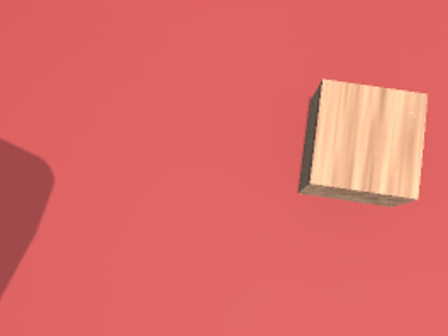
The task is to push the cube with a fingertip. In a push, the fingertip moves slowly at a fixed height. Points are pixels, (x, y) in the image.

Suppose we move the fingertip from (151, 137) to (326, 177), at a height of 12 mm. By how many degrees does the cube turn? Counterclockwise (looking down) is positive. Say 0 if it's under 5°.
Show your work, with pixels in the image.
In the image, it goes mostly right.
The center of mass is at (359, 146).
The push's line passes below the center of mass.
Pushing right, below the center of mass, turns it counterclockwise.
Answer: 30
